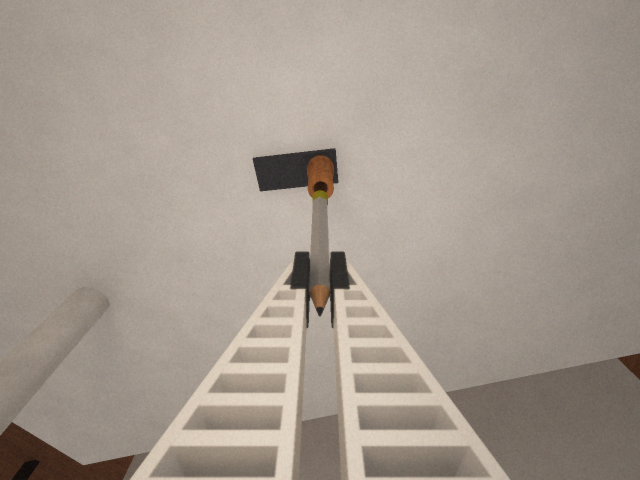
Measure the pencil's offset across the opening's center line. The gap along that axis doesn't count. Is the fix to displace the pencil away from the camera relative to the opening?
Yes
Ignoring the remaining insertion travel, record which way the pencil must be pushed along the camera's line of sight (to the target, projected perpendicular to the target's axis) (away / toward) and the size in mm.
Away, 5.3 mm
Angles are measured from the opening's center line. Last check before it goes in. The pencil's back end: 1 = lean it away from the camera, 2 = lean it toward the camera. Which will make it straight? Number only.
2
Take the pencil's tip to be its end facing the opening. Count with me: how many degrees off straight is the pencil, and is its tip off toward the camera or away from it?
4 degrees, toward the camera.
